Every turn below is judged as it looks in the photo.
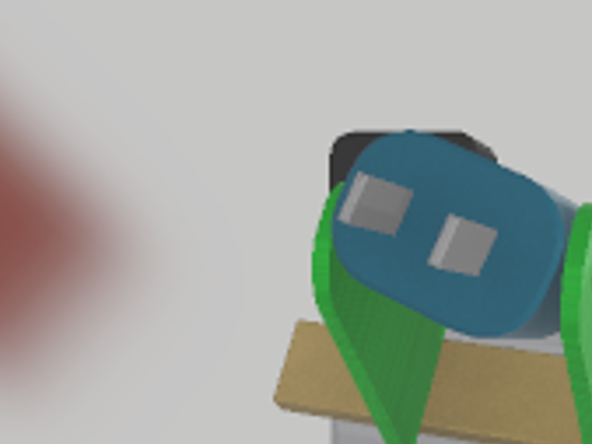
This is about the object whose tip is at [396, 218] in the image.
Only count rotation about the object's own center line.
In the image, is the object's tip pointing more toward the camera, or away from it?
toward
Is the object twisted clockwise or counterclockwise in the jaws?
clockwise
